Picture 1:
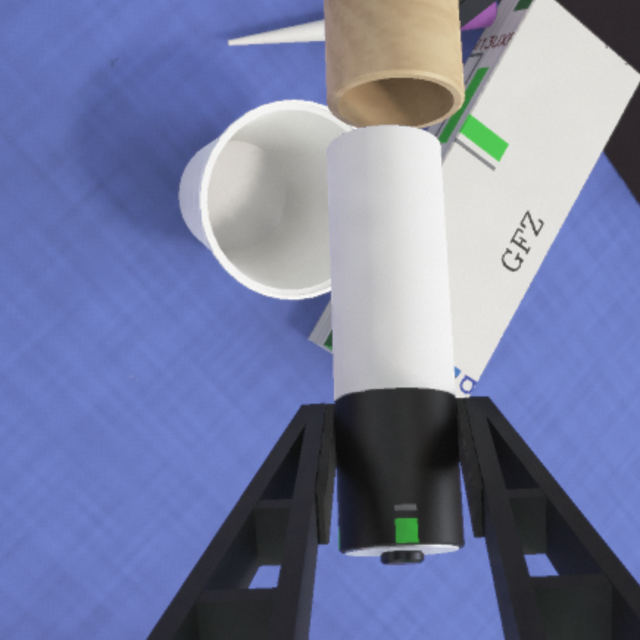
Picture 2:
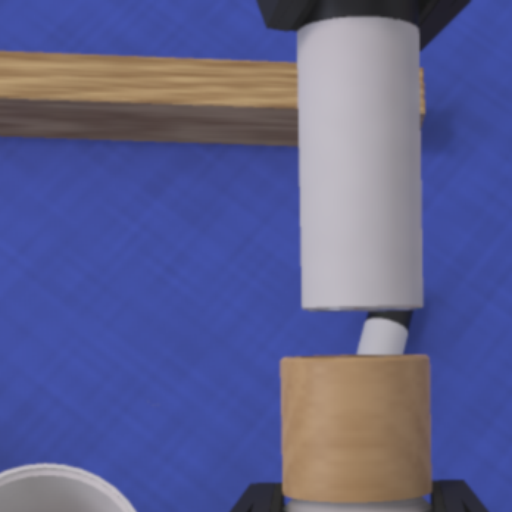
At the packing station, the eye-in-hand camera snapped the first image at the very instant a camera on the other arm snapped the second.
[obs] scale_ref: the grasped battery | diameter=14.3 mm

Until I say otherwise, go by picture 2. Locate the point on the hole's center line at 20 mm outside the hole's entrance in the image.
[352, 184]
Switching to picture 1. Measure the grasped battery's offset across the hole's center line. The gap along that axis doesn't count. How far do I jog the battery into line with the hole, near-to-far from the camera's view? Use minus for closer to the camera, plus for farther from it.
-0.8 mm
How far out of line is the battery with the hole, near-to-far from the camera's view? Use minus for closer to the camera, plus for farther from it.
+0.8 mm
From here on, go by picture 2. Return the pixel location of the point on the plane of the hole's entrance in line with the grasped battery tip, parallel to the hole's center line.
[363, 355]
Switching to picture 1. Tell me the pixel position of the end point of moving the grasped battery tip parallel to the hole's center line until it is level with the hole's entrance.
[381, 108]
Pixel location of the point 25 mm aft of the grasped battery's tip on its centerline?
[392, 338]
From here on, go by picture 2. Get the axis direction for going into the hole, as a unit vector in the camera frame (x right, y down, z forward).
[0.02, 1.00, 0.03]
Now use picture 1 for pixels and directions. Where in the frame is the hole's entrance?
[395, 104]
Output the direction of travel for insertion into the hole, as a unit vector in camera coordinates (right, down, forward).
[-0.04, -0.95, 0.30]
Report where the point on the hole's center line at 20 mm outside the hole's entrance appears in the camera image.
[403, 253]
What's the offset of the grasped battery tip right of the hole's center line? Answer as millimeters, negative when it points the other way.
-1.8
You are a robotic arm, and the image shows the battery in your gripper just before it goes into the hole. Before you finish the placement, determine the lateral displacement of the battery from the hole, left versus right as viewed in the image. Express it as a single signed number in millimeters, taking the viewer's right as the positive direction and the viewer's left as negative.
-1.8 mm
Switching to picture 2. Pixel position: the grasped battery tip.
[362, 310]
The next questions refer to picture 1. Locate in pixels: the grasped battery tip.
[383, 146]
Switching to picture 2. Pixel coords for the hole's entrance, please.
[354, 356]
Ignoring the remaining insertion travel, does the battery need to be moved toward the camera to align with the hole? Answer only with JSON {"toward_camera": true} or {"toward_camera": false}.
{"toward_camera": true}
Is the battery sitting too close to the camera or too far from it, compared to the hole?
Too far
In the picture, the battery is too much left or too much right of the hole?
Too much right
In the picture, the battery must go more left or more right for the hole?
More left
